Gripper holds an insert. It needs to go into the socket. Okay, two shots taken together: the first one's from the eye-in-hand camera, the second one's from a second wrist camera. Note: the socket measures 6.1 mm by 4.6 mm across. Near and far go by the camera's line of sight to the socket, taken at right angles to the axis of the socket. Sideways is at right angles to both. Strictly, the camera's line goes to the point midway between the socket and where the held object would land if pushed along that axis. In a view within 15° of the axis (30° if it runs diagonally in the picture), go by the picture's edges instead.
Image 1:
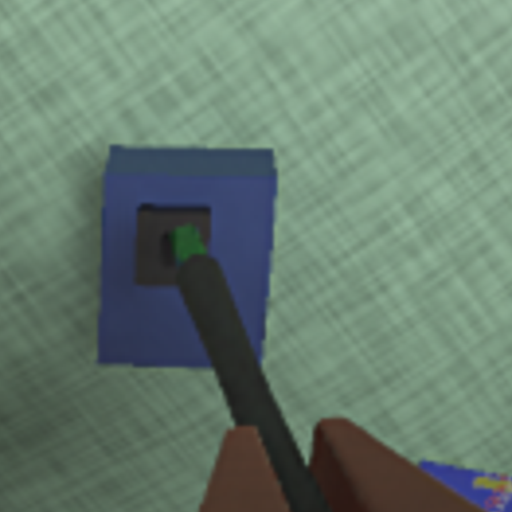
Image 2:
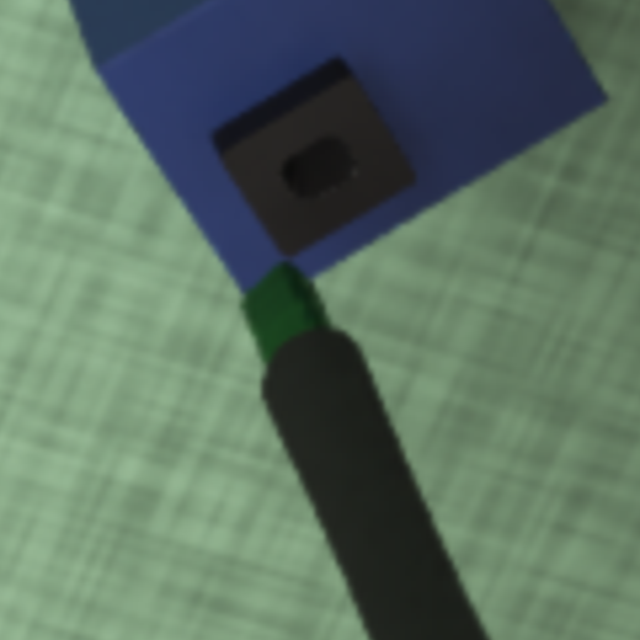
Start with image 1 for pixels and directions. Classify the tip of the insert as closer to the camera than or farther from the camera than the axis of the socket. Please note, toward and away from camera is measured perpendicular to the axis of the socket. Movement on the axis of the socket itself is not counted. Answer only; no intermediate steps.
Closer
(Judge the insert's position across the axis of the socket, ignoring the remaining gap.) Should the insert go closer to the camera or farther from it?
Farther
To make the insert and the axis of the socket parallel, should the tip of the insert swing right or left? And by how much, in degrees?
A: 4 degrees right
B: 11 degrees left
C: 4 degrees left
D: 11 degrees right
D
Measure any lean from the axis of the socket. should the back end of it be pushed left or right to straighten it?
left
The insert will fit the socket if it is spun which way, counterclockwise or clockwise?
clockwise
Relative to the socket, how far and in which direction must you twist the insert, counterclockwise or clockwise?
Twist it 11° clockwise.
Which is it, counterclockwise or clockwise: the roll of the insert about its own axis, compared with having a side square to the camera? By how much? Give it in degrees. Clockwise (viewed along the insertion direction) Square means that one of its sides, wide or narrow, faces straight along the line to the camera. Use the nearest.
Hard to tell from this view: somewhere between 18 degrees clockwise and 12 degrees counterclockwise. I'd look again from closer, or from another side.
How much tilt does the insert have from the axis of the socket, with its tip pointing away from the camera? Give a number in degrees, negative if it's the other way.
-1
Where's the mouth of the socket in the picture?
(172, 250)
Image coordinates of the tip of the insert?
(184, 241)
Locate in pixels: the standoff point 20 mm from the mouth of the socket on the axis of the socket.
(167, 304)
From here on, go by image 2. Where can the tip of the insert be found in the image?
(277, 296)
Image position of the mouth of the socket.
(318, 168)
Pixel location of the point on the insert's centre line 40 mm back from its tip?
(417, 616)
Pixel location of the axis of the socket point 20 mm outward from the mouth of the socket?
(399, 320)
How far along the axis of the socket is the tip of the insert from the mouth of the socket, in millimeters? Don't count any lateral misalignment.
13.4 mm
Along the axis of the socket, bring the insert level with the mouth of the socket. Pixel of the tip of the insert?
(233, 197)
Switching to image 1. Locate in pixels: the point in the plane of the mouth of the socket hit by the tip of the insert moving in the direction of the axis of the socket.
(186, 209)
